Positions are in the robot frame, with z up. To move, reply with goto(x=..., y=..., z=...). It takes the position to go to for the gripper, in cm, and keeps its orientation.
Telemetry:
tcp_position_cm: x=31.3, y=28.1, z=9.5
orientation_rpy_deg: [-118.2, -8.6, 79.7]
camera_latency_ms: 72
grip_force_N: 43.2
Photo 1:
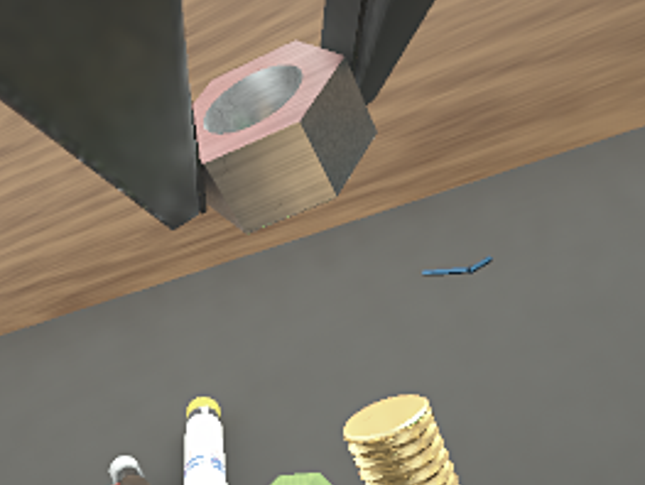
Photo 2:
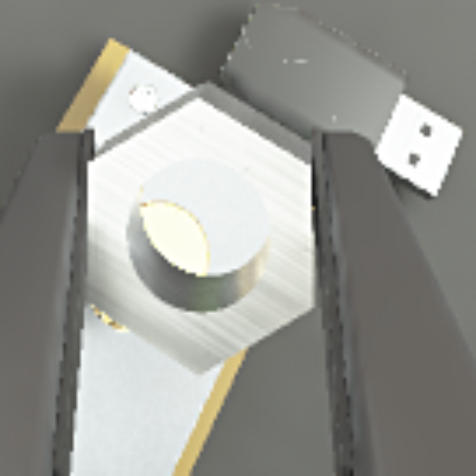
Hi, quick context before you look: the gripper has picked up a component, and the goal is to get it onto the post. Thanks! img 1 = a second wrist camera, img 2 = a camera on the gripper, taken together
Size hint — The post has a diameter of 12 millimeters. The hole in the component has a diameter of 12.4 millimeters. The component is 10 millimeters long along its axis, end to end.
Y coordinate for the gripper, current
28.1 cm
